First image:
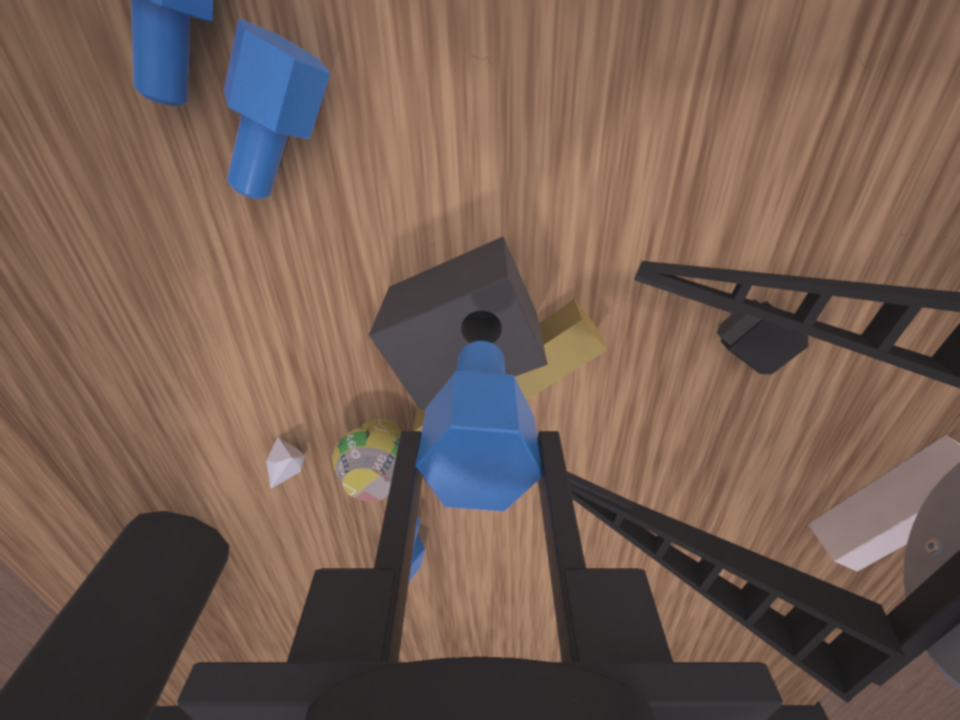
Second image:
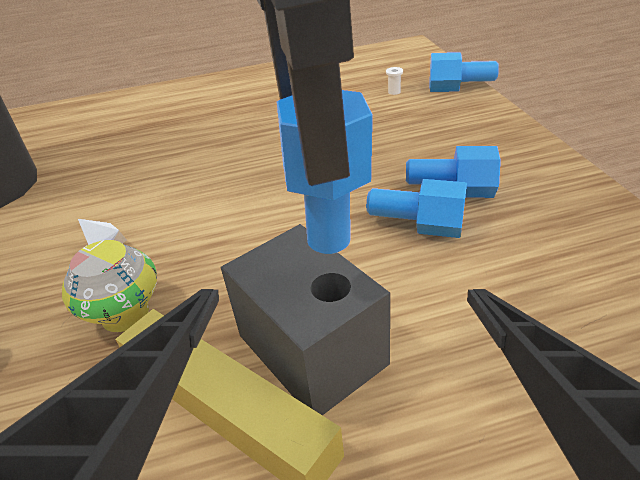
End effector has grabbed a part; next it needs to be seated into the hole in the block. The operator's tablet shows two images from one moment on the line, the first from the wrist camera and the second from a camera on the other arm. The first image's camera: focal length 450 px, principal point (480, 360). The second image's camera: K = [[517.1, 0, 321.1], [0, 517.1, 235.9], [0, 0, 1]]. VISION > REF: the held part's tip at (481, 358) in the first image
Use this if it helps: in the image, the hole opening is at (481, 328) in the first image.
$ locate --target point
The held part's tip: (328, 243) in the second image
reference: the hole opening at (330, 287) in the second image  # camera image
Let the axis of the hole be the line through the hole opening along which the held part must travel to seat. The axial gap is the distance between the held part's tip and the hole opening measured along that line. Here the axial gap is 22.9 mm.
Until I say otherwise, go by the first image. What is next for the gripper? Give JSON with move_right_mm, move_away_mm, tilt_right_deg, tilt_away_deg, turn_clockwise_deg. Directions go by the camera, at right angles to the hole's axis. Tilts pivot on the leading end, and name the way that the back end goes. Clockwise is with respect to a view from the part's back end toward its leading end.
{"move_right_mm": 0.0, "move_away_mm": 1.1, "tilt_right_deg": 0, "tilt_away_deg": 2, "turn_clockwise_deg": 0}

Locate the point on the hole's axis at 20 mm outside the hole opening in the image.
(481, 356)

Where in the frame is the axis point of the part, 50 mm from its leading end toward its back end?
(479, 457)

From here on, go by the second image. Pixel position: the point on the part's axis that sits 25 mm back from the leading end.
(326, 188)

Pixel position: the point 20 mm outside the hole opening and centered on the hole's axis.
(326, 249)

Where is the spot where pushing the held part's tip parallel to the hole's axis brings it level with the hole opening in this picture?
(333, 286)

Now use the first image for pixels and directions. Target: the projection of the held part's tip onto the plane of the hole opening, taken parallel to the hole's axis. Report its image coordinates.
(481, 326)

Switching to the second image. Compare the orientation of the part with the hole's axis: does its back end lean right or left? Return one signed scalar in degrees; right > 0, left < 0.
+2

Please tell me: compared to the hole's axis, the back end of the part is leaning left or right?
right
